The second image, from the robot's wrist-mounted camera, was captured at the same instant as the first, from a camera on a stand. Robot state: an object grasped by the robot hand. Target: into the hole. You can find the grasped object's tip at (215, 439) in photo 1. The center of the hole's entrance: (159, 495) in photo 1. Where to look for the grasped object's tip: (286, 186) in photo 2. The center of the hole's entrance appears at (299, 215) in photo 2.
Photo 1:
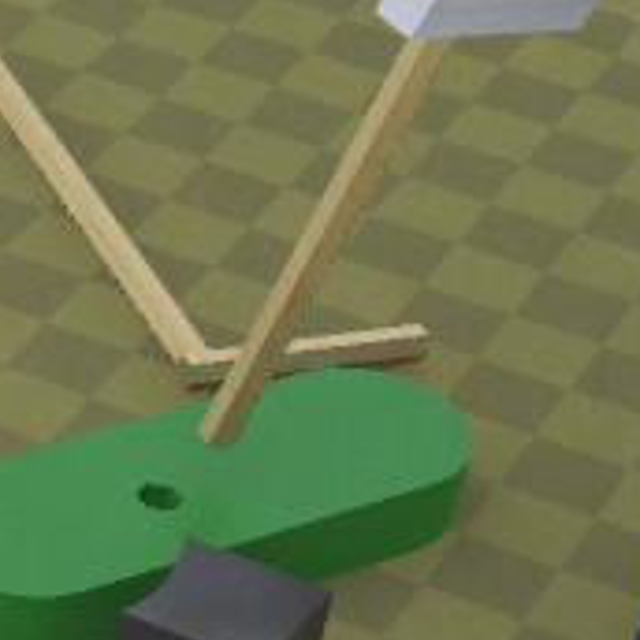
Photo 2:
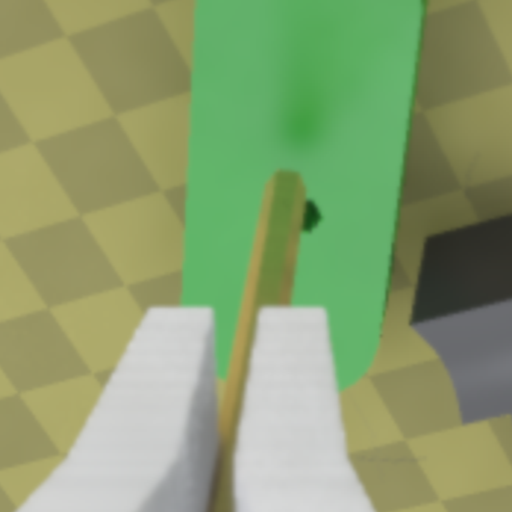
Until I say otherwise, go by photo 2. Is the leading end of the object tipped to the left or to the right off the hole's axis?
Left
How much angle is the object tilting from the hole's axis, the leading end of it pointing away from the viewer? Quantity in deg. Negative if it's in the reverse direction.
15.7
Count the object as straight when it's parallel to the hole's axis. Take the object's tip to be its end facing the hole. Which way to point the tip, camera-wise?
Toward the camera.
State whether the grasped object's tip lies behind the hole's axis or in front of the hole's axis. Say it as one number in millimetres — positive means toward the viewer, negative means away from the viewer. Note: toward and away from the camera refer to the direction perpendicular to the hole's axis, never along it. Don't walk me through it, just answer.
6
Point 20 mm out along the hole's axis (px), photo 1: (196, 310)
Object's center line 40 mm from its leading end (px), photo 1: (421, 58)
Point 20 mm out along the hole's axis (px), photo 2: (258, 359)
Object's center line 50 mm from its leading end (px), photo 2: (235, 485)
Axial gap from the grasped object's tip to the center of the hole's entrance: 4 mm
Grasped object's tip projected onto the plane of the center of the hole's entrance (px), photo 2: (293, 161)
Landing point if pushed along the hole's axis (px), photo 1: (208, 473)
